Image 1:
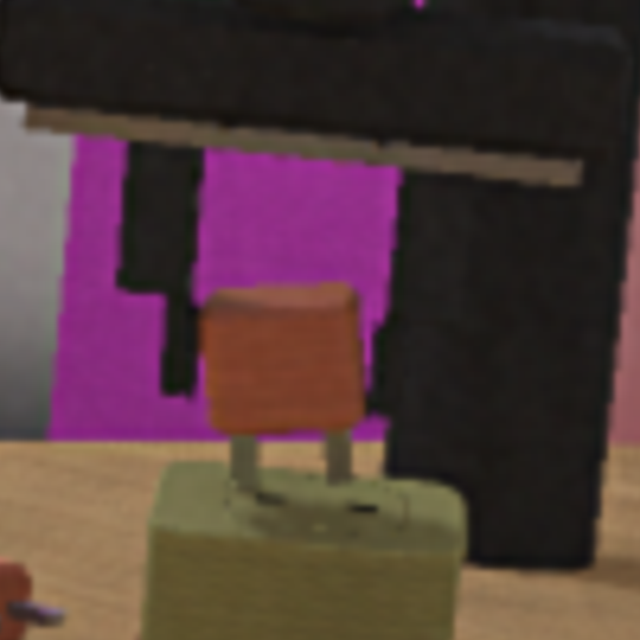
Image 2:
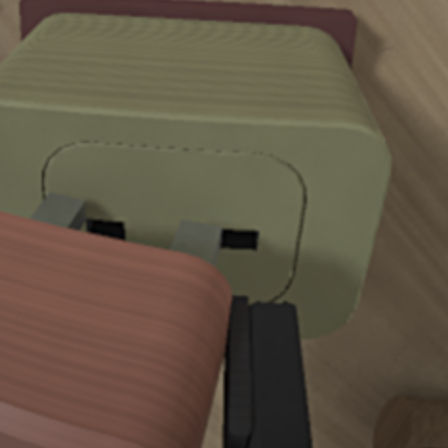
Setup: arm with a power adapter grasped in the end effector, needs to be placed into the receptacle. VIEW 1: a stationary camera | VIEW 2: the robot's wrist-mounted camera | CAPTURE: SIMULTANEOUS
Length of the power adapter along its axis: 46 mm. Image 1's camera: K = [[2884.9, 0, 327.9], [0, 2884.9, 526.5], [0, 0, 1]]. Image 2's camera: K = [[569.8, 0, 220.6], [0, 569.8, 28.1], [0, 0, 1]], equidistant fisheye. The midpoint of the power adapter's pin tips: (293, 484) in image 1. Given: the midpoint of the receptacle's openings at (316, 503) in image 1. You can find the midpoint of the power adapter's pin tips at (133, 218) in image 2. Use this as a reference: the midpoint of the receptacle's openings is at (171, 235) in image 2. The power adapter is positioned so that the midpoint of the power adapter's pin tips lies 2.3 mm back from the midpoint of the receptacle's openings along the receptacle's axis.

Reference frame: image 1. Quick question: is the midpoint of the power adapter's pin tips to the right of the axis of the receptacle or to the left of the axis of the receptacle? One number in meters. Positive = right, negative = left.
-0.0058

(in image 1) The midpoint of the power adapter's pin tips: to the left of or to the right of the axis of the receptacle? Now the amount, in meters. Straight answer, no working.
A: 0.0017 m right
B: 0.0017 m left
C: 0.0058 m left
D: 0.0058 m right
C

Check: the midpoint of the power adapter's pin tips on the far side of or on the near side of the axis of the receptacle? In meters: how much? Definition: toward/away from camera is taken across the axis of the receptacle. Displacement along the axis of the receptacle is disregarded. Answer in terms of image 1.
far side, 0.0050 m

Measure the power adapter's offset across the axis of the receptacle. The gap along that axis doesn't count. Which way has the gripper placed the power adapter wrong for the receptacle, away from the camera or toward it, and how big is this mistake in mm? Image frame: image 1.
Away from the camera, 5.0 mm.
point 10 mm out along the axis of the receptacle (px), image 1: (320, 463)
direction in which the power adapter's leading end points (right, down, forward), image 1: [0.07, 0.93, 0.36]
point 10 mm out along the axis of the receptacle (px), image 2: (165, 276)
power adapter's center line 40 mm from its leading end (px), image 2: (26, 425)
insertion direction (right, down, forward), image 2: [0.02, -0.32, 0.95]
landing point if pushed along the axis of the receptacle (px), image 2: (135, 209)
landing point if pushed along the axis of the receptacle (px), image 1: (292, 493)
